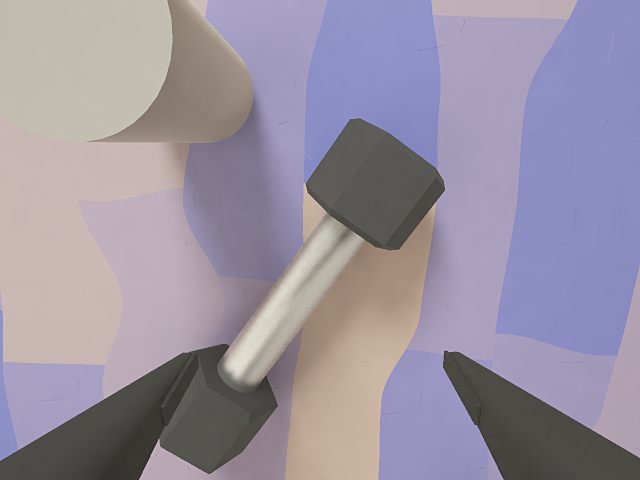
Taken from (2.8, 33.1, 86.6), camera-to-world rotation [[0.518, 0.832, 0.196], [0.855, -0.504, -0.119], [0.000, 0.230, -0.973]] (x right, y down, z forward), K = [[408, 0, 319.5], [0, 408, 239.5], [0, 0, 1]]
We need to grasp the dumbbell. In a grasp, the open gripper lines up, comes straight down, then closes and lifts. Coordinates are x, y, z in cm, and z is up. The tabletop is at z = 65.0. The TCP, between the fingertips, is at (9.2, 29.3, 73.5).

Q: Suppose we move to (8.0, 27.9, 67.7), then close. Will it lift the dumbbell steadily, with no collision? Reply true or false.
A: false
